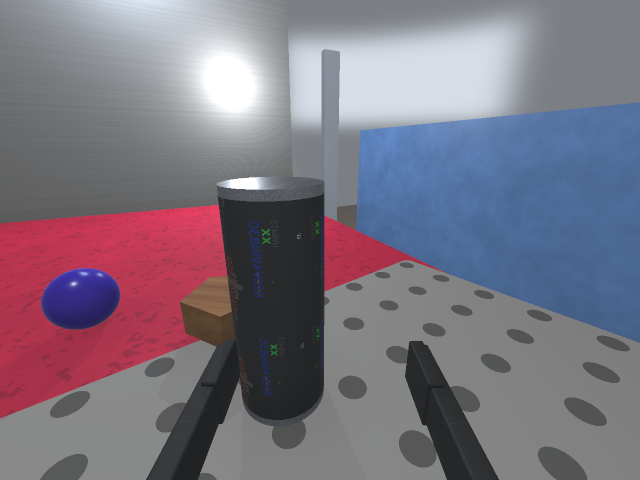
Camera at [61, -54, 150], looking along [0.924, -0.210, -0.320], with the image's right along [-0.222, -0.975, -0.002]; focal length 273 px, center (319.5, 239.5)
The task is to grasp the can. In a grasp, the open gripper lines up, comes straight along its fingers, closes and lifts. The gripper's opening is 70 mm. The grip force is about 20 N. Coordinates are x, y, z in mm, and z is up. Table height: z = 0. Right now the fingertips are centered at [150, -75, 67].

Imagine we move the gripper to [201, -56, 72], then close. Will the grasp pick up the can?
Yes.

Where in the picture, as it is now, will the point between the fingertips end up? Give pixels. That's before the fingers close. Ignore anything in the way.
[270, 292]

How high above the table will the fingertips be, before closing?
72 mm

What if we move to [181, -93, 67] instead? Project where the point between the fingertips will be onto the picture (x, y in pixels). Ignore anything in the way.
[342, 312]

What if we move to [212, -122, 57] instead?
[370, 294]

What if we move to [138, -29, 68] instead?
[198, 403]
